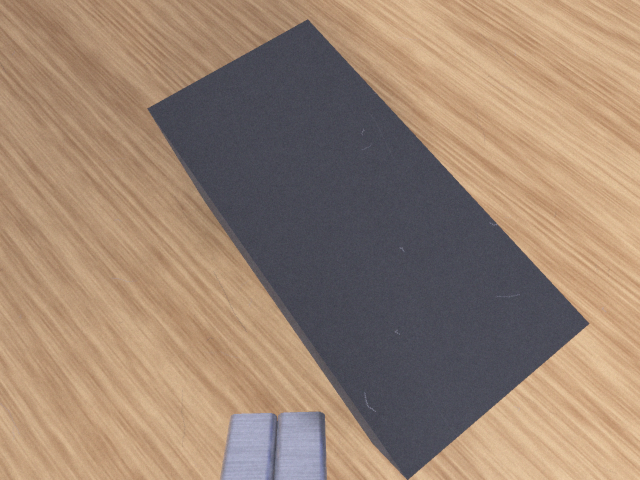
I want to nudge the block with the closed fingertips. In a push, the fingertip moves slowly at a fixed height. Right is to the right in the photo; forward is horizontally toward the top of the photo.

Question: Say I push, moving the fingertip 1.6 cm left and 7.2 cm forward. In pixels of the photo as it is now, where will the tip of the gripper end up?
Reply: [231, 163]

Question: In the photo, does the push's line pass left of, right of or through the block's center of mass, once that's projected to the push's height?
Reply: Left of it

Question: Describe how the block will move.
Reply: It slides, and turns clockwise by about 15° (seen from above).
